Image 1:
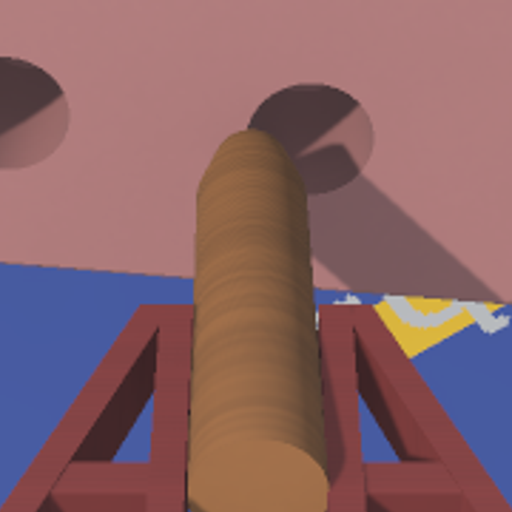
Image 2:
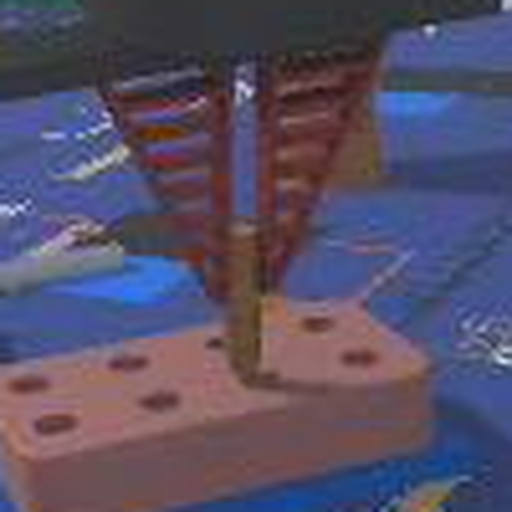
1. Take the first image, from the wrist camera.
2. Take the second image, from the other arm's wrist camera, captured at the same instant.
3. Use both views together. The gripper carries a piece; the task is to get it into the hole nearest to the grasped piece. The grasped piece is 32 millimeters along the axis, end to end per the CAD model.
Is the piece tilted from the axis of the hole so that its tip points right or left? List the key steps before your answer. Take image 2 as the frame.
Tip at (244,372)
30 mm back along its center line: (238,240)
If it were straight, that would be at (233,239)
The difference has a component of 4.3 px right
At about 4.83 px/mm, that's 4.3 / 4.83 = 0.9 mm
Its tail end leans asin(0.9 / 30) = 2° that way, so its tip points left
Final answer: left
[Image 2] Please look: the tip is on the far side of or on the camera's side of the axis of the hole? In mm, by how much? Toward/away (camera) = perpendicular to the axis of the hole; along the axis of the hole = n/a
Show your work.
Image 2: tip at (244,372), hole at (263,379)
Image 1: tip at (250,159), hole at (310,139)
Let g be the gap along the axis, d the offset away from image 2's camera, and s the offset to the right in image 2
s ≈ -4.1 mm
In image 2 it looks 1.8 mm out along the axis: 0.92 g + 0.4 d = 1.8
In image 1 it looks 1.2 mm out along the axis: 0.52 g - 0.75 d + 0.41 s = 1.2
Solving: g = 2.8 mm, d = -1.9 mm
Final answer: camera's side, 1.9 mm
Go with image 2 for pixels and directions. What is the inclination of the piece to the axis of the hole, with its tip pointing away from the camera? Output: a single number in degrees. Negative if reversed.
2
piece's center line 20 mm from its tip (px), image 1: (254,342)
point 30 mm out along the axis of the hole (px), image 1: (326,412)
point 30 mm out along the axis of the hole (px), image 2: (254,247)
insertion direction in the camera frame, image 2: [0.08, 0.94, 0.33]
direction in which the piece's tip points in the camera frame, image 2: [0.05, 0.93, 0.35]
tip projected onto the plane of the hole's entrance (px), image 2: (245,384)
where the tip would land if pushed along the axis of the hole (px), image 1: (250,139)
